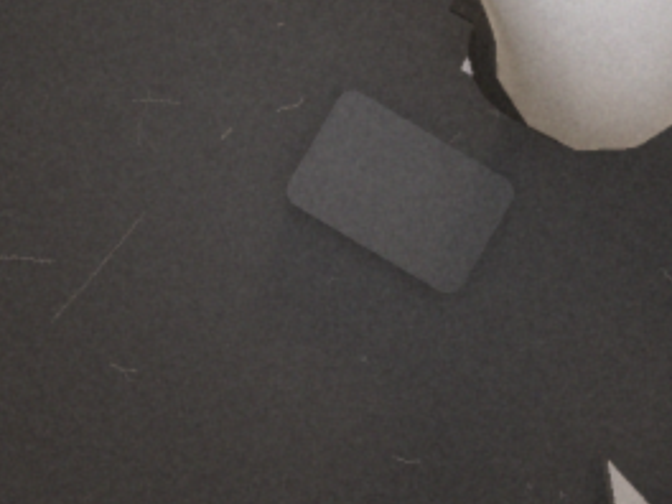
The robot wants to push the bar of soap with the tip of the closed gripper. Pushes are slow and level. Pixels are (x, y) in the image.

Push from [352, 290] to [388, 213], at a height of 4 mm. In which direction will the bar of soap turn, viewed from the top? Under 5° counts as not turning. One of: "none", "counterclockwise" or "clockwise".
none
